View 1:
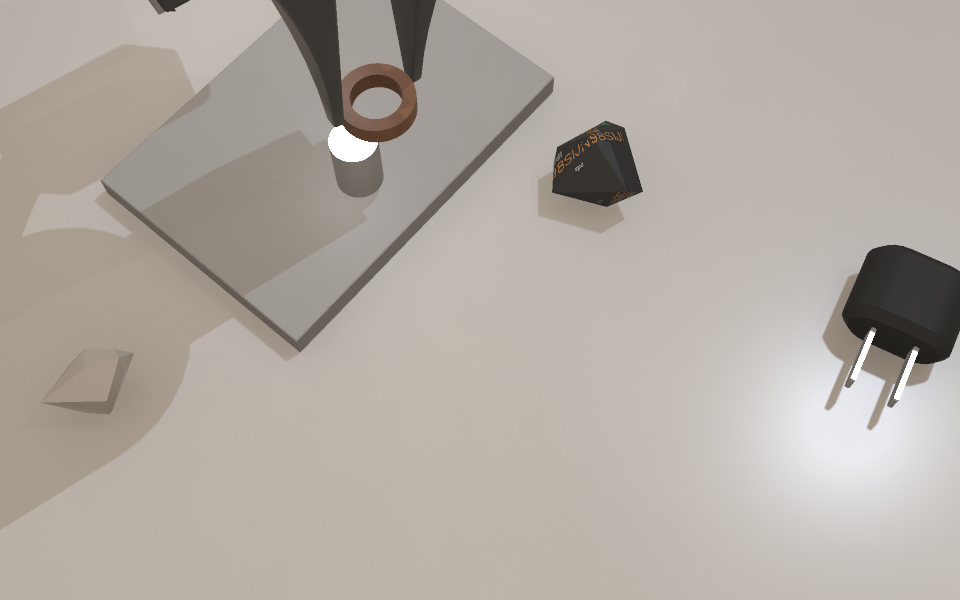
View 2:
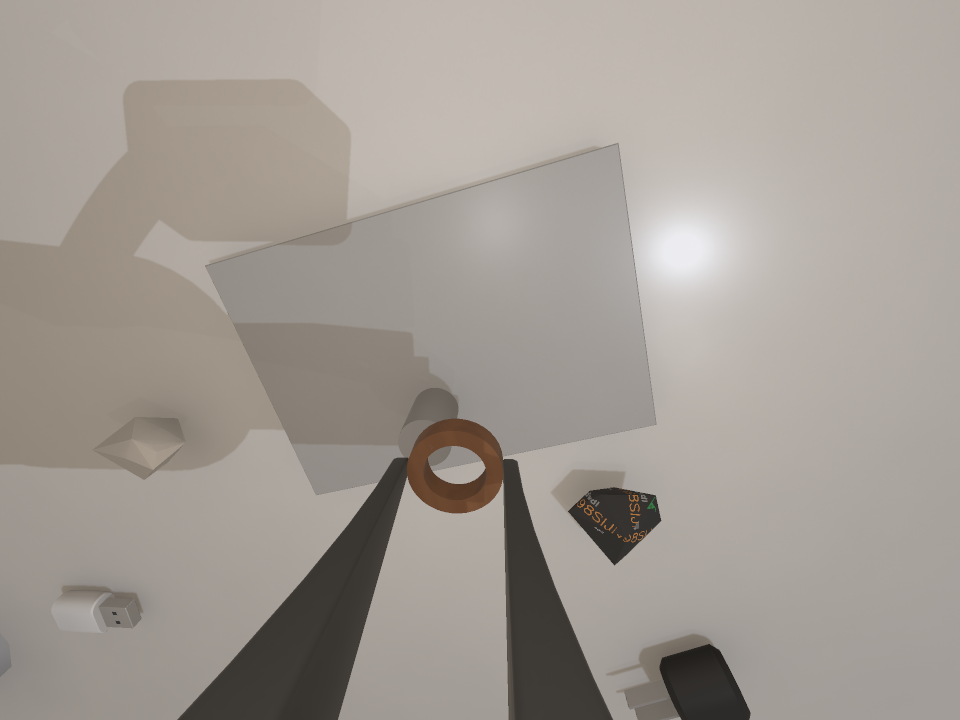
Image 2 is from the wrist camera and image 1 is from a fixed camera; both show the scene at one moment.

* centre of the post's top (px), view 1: (353, 140)
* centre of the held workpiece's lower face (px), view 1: (378, 109)
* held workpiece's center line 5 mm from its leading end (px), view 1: (376, 99)
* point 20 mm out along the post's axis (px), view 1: (346, 101)
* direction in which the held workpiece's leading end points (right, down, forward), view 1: [0.01, 0.41, 0.91]
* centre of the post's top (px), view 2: (424, 443)
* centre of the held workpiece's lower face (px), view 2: (457, 458)
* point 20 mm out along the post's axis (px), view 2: (409, 492)
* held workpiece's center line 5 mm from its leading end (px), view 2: (455, 470)
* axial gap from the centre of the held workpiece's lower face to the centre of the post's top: 7.5 mm
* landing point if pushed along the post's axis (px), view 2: (460, 442)
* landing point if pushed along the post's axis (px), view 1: (380, 123)
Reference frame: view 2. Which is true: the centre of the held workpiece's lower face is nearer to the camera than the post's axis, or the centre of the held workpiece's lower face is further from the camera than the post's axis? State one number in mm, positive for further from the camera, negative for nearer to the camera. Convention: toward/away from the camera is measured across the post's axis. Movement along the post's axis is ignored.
-2.7
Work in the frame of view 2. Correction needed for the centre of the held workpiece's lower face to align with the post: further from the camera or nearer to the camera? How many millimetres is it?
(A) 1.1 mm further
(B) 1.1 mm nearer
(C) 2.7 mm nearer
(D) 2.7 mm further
D
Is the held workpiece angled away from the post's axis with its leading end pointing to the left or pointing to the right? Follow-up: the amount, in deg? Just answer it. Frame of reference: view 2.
right, 1 deg
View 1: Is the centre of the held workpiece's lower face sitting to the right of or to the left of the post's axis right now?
right
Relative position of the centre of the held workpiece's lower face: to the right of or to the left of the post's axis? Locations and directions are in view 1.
right
